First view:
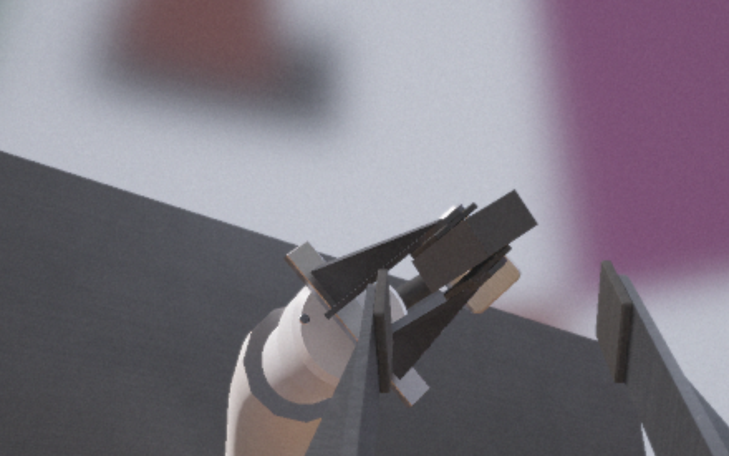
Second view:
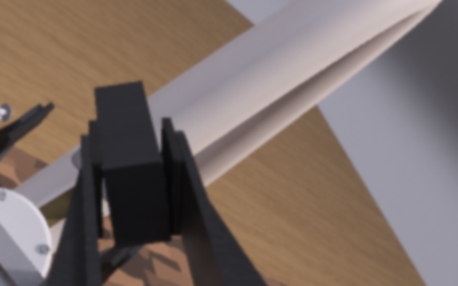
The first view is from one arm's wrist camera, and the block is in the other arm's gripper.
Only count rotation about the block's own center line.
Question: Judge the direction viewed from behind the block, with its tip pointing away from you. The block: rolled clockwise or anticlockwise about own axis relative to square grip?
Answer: Anticlockwise

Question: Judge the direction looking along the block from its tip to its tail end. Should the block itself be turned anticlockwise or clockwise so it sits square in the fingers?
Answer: Anticlockwise

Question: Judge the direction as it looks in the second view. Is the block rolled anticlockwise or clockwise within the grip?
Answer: Anticlockwise

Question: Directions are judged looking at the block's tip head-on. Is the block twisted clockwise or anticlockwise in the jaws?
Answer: Clockwise
